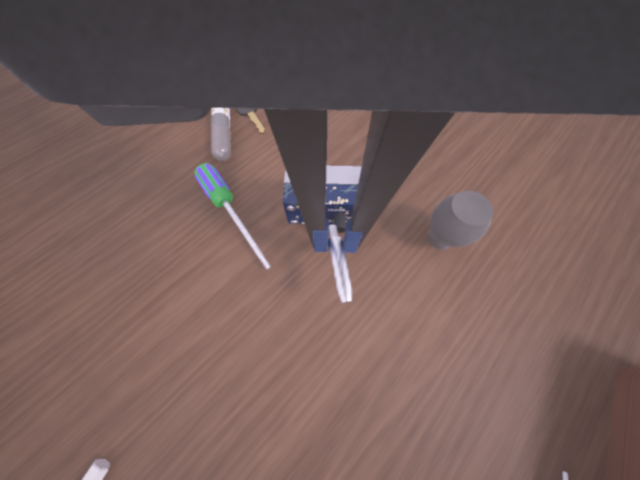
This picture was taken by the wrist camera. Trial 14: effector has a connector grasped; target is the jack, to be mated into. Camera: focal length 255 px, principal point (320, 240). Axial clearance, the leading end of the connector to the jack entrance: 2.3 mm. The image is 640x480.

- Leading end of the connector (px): (332, 226)
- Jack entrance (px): (339, 230)
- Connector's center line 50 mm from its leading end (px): (346, 299)
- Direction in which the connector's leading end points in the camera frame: [-0.13, -0.85, 0.51]
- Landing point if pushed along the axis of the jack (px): (332, 223)
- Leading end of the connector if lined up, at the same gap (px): (339, 233)
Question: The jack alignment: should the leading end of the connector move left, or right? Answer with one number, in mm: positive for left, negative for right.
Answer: -5.3
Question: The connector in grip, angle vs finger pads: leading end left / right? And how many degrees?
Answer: Left, 10°
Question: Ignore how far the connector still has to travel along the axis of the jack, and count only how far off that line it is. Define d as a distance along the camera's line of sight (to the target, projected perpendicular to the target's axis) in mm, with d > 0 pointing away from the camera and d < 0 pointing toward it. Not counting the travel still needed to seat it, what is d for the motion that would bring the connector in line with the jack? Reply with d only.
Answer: 10.9
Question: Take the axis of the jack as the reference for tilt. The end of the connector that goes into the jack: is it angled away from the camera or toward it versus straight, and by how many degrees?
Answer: Away from the camera, 8°
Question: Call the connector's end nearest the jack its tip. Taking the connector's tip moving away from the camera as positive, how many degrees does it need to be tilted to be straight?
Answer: -8°
